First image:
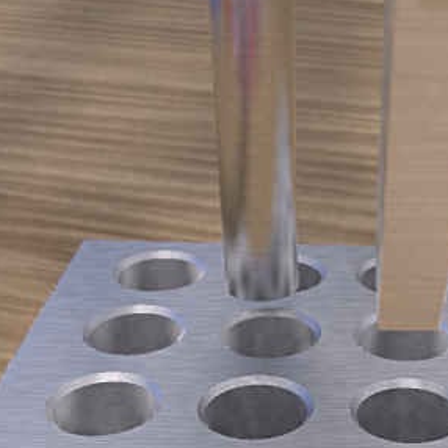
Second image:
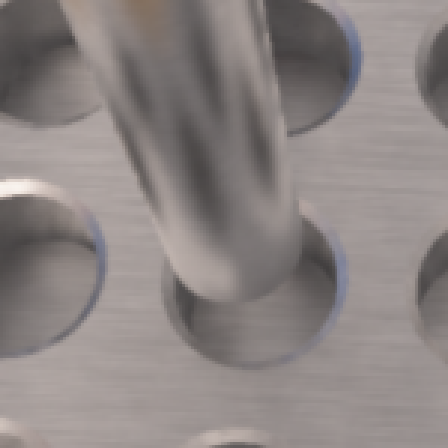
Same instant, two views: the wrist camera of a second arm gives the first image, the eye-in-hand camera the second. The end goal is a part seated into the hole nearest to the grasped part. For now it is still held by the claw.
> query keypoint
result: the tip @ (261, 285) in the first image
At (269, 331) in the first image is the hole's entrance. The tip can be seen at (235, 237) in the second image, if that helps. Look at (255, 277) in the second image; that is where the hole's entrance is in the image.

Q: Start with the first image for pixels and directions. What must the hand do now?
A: It's lined up and straight, so slide it straight in.

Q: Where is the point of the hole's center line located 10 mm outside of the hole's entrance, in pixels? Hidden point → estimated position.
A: (268, 289)

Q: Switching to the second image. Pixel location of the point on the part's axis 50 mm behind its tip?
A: (176, 41)

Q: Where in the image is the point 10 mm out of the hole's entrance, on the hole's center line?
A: (247, 250)

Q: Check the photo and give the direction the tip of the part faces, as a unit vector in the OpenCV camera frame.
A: [0.00, 0.43, 0.90]

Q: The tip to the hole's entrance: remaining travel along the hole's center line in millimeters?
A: 10.3 mm

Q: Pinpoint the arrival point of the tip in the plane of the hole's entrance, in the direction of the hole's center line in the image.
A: (244, 266)

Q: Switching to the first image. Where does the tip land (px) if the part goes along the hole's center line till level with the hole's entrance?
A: (263, 328)

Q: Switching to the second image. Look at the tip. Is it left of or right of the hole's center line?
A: Left

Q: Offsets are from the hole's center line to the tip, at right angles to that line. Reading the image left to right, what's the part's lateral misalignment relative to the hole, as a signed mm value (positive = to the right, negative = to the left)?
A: -0.9 mm
